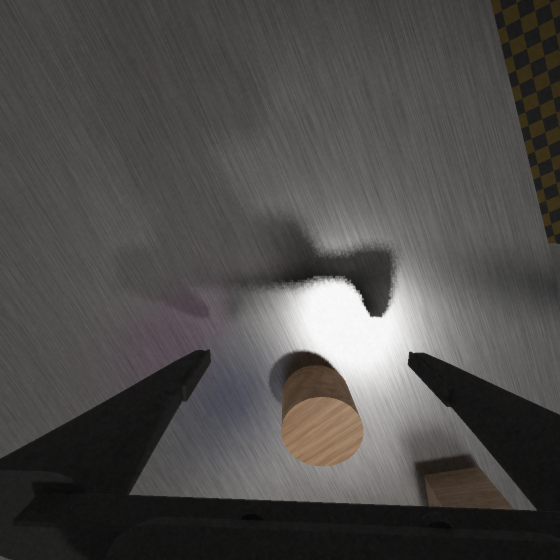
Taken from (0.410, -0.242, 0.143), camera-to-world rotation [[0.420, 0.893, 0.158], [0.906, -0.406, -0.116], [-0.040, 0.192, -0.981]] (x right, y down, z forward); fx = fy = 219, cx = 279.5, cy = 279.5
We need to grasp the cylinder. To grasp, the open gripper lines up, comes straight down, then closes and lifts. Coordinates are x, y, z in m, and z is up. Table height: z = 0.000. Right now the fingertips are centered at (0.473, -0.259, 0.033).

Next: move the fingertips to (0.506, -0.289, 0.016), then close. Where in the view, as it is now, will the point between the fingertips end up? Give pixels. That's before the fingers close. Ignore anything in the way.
(284, 402)

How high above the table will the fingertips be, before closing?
0.016 m

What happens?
It's held firmly, and lifts cleanly.

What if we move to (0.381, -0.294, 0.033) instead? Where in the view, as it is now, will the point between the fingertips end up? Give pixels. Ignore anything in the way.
(170, 228)

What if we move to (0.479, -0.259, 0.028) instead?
(311, 360)

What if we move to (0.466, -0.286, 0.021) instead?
(261, 352)
